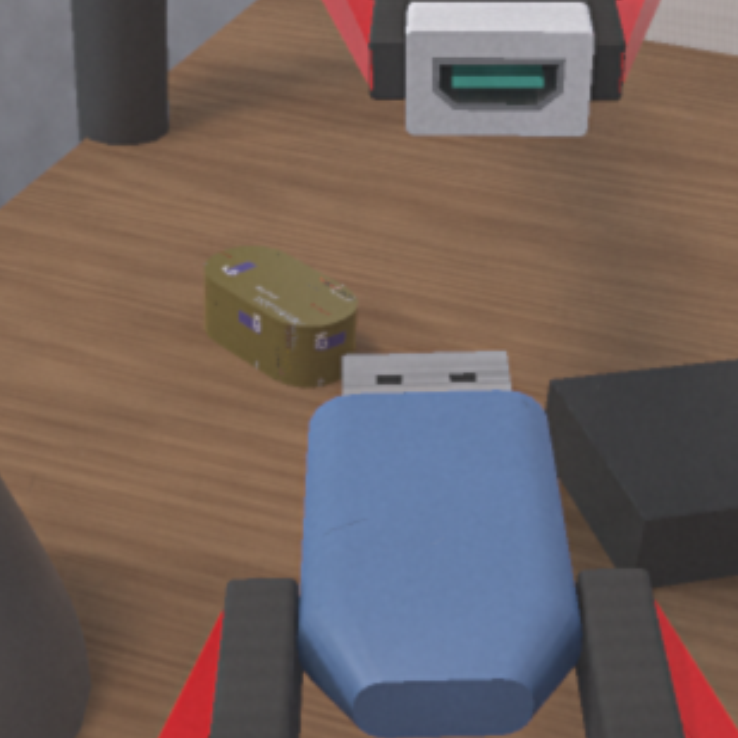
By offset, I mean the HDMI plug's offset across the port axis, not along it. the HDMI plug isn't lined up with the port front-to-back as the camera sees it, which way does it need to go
back, away from the camera
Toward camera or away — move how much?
1.9 mm away from the camera.
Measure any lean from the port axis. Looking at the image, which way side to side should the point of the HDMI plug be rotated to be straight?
Right
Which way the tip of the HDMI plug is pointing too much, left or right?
It points too much to the left.
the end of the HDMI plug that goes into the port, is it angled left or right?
left
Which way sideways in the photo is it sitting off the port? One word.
left
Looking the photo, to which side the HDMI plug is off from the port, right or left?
Left
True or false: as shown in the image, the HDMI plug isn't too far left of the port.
False
